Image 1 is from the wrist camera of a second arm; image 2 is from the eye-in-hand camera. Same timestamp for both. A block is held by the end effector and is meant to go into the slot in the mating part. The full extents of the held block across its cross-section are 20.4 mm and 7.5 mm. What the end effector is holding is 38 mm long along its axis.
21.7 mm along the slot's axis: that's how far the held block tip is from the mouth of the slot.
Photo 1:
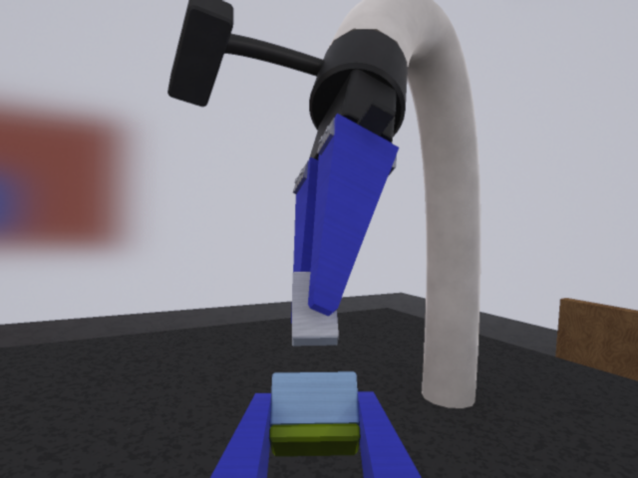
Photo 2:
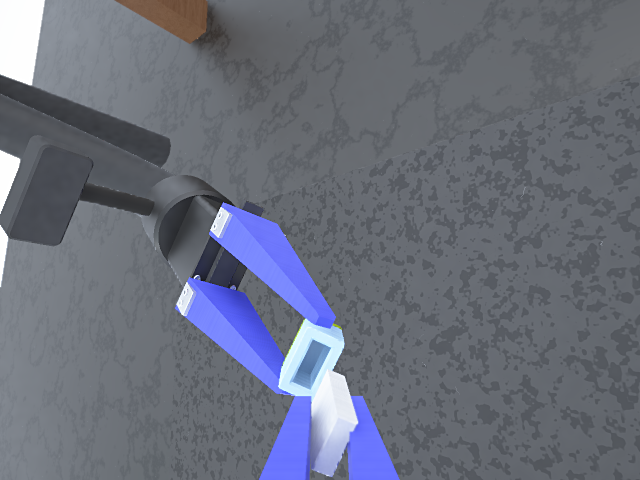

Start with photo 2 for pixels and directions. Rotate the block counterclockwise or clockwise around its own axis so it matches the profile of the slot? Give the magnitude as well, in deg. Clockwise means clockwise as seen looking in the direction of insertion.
clockwise, 1.1°
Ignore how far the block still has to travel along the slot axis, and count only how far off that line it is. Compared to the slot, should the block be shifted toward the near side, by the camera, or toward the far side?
Toward the near side, 3.5 mm.
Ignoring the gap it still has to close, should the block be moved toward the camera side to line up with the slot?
Yes
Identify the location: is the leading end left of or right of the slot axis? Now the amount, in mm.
right, 5.4 mm
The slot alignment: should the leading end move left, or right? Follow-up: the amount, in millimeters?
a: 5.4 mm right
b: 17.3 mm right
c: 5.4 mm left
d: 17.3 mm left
c
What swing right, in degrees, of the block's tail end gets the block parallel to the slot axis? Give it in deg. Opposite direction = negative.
-2.5
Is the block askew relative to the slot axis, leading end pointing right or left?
left
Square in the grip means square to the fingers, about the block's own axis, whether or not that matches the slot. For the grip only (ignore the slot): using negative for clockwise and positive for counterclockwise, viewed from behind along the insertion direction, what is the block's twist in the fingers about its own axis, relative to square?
-24.8°
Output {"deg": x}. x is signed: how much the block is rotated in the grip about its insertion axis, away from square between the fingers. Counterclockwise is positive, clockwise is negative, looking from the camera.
{"deg": -24.8}
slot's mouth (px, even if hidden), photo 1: [314, 382]
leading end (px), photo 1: [315, 341]
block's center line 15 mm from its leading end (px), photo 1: [314, 313]
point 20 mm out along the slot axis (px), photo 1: [314, 338]
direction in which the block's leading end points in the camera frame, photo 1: [0.04, 0.72, -0.70]
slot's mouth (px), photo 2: [311, 365]
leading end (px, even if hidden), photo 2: [325, 394]
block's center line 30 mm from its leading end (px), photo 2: [332, 434]
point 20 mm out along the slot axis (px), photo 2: [311, 385]
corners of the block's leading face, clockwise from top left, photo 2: [328, 370], [342, 376], [322, 417], [308, 412]
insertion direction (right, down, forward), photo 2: [-0.02, -0.11, 0.99]
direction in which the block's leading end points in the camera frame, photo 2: [-0.07, -0.11, 0.99]
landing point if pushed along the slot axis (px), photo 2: [323, 372]
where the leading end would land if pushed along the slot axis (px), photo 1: [315, 389]
